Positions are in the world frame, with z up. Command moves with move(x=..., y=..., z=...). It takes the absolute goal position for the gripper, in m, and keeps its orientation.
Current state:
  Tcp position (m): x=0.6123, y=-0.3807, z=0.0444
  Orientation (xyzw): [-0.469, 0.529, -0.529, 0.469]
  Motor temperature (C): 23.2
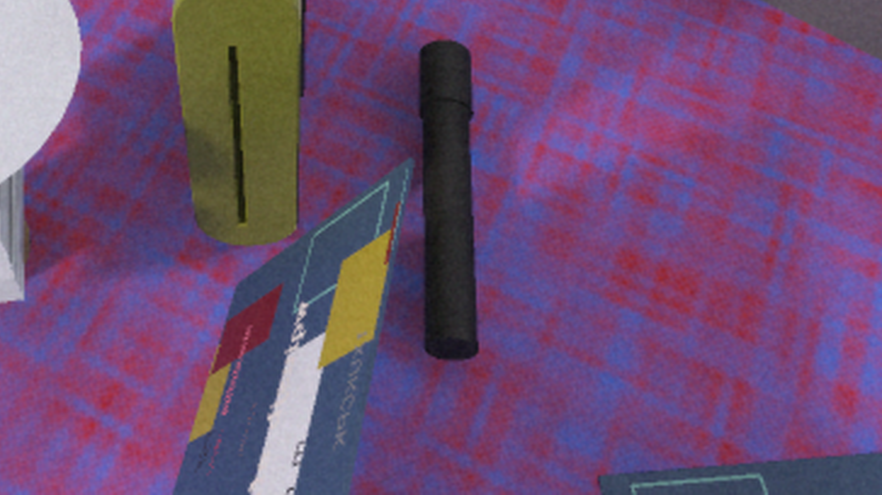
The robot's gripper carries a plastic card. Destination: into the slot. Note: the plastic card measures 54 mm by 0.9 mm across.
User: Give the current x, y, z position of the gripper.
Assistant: x=0.6123, y=-0.3807, z=0.0444
